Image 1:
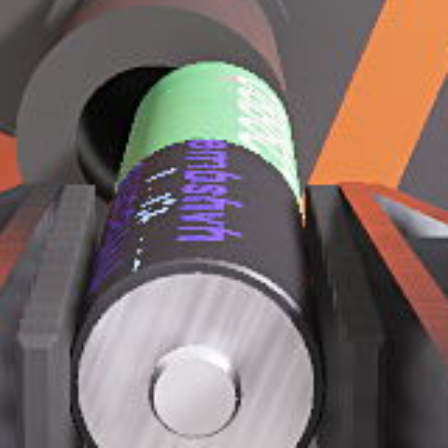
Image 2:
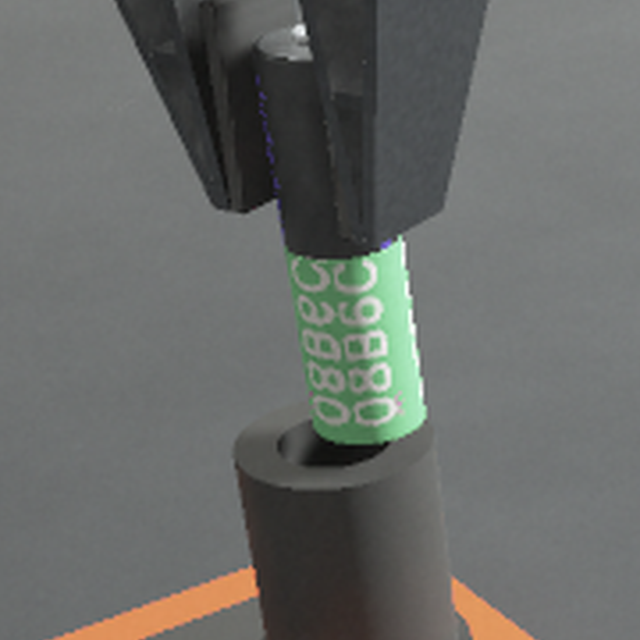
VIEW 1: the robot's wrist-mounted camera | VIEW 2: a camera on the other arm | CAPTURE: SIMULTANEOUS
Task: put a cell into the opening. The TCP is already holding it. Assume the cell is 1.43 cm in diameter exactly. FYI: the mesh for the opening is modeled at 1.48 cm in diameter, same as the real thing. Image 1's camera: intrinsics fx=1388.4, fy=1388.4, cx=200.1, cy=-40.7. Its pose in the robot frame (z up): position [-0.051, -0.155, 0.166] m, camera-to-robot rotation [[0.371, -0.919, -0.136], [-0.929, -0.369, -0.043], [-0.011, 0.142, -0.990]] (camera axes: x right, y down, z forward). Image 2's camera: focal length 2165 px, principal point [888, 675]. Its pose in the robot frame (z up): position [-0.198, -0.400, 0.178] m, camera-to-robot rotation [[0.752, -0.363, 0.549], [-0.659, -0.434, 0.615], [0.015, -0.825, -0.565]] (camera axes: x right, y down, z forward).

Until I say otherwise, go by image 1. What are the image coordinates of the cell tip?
[211, 139]
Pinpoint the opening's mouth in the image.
[154, 143]
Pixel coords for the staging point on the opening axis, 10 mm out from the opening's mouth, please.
[149, 174]
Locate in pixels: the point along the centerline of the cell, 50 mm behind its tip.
[195, 386]
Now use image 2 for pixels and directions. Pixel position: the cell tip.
[369, 421]
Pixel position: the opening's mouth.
[334, 441]
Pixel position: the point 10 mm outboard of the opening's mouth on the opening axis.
[324, 372]
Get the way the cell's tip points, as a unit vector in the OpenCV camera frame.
[0.00, 0.83, 0.56]
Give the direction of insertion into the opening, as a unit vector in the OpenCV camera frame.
[-0.01, 0.82, 0.57]
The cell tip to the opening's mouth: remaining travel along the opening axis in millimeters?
3.6 mm
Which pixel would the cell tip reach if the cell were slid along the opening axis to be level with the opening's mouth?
[373, 445]
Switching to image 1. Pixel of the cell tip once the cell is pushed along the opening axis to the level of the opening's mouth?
[211, 128]
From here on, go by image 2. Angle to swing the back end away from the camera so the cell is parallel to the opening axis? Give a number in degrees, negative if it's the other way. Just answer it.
-1
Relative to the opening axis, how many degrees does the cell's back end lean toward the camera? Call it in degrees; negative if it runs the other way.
-1
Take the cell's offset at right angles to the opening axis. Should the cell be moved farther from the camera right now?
Yes
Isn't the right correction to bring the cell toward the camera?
No
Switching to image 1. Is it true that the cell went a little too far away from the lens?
No
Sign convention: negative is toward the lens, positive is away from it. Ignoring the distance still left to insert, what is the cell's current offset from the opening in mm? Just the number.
-1.8
